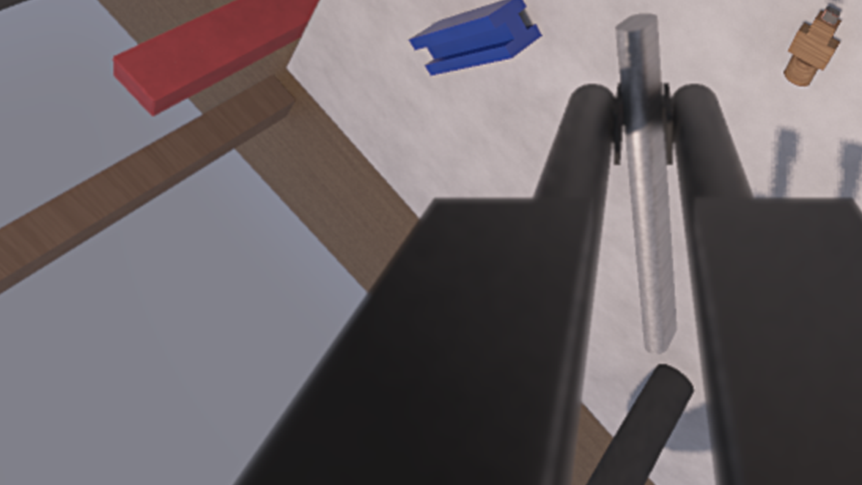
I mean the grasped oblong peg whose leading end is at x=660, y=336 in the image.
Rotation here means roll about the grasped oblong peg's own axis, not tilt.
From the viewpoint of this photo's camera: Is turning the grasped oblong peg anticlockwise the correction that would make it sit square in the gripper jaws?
Yes
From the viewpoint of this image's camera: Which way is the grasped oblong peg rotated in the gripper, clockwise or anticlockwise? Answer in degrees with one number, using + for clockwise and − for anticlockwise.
23
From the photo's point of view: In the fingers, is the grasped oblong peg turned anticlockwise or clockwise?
Clockwise
